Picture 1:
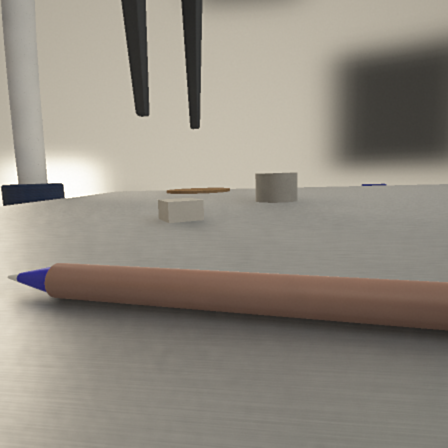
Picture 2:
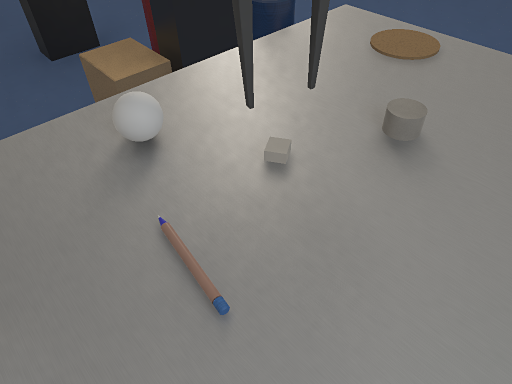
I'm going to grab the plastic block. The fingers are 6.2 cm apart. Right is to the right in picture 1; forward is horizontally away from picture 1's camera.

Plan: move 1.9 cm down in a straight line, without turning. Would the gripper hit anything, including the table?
No.
